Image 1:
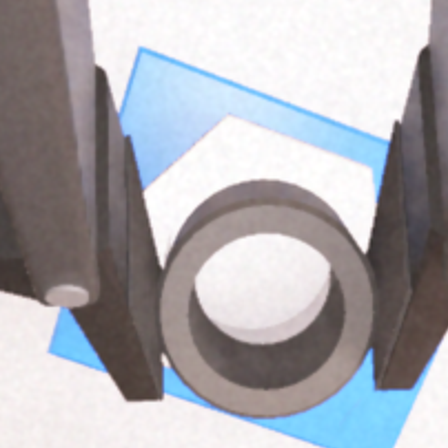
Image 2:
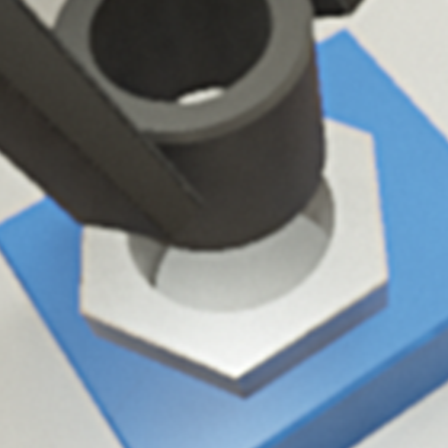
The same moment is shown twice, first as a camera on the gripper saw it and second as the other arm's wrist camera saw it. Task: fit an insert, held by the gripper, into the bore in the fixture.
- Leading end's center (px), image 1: [262, 278]
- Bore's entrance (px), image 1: [253, 268]
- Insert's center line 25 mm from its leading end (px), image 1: [266, 311]
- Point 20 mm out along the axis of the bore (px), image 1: [256, 289]
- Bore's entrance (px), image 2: [231, 218]
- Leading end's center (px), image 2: [215, 154]
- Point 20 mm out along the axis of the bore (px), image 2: [209, 142]
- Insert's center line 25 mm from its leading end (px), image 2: [183, 39]
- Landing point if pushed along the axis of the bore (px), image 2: [231, 209]
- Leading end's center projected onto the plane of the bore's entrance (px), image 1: [260, 262]
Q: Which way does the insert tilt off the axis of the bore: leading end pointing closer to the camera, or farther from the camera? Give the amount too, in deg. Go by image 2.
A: Farther, 1°
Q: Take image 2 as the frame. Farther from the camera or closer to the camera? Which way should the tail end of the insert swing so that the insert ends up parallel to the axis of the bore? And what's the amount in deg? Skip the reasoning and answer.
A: Farther, 1°
